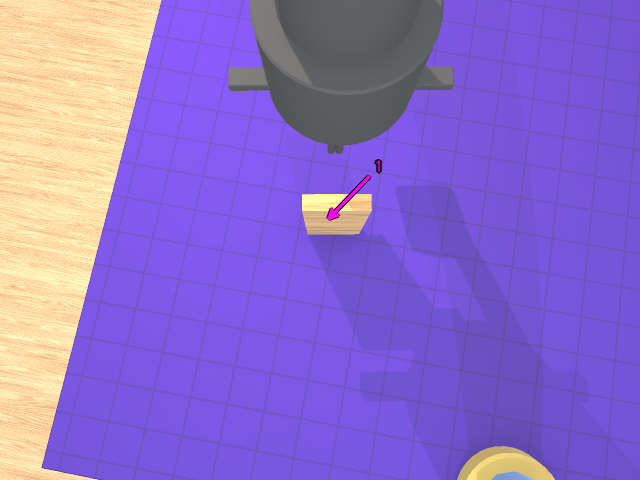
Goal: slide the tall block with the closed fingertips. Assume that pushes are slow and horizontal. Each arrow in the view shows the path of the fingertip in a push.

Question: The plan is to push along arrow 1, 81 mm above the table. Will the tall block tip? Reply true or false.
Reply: true

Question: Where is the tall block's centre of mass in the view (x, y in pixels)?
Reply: [334, 217]
